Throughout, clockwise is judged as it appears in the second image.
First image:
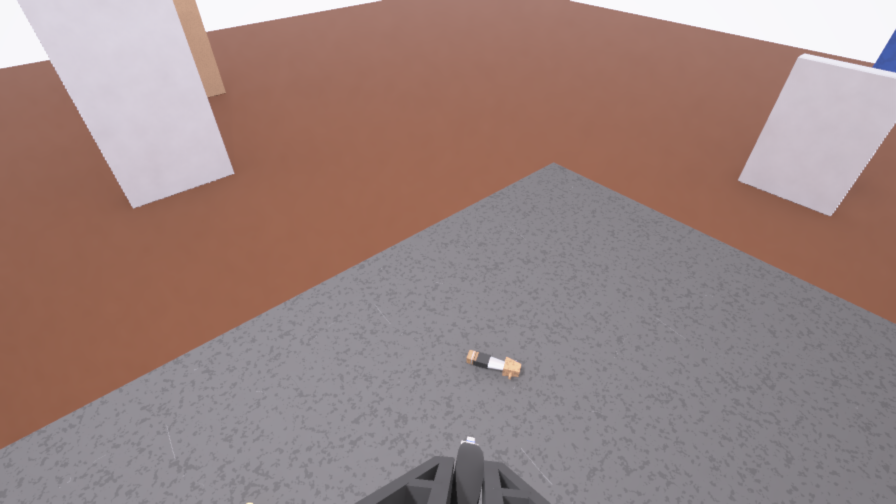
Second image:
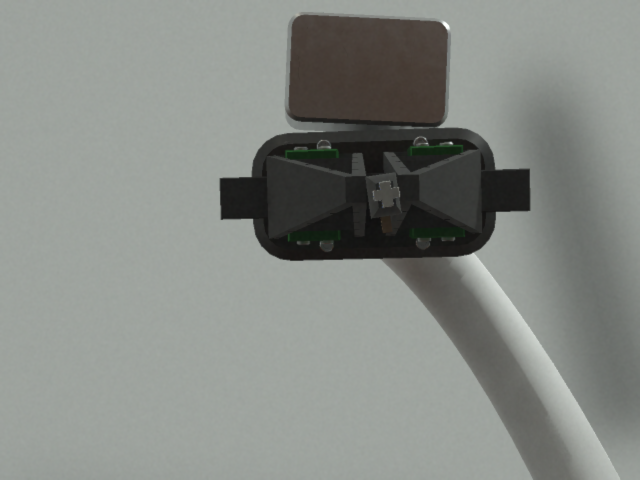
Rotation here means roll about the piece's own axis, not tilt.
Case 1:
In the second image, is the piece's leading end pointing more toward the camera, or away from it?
toward
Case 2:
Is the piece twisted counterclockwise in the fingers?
yes
